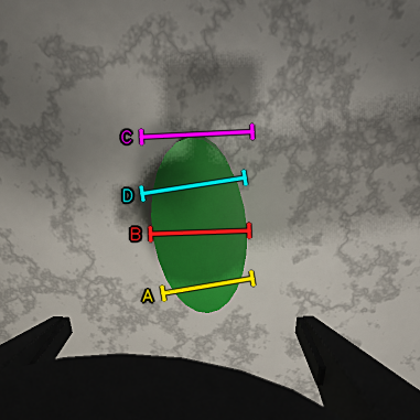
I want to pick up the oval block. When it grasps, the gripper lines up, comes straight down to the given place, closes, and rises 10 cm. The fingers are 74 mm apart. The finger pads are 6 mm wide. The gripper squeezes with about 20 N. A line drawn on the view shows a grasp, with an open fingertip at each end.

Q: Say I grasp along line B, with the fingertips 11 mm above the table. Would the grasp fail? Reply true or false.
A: false
